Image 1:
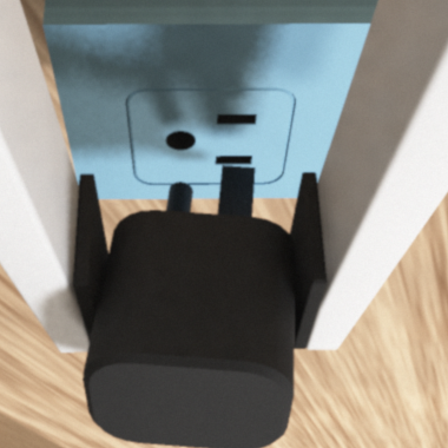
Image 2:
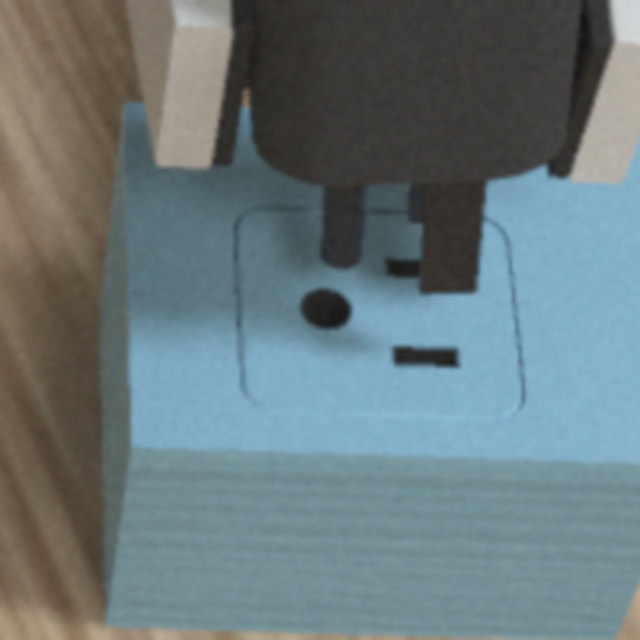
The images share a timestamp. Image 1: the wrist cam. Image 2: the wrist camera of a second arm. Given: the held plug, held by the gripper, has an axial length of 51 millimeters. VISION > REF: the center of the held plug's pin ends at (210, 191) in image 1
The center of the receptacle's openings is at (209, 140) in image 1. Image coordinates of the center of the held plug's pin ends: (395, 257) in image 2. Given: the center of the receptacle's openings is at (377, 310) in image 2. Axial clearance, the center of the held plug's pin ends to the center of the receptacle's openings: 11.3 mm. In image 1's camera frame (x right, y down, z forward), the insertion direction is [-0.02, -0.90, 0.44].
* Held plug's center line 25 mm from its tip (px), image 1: (200, 286)
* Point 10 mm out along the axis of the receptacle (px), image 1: (210, 181)
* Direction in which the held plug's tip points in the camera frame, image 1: [0.08, -0.78, 0.62]
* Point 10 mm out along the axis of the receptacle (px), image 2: (391, 253)
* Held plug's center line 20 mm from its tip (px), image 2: (404, 105)
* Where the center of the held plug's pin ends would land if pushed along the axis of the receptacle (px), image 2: (378, 321)
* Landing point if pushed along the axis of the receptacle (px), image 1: (209, 145)
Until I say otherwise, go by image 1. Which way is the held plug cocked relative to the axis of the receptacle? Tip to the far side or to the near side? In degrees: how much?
13° to the far side
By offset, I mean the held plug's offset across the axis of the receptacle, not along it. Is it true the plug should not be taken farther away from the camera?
Yes
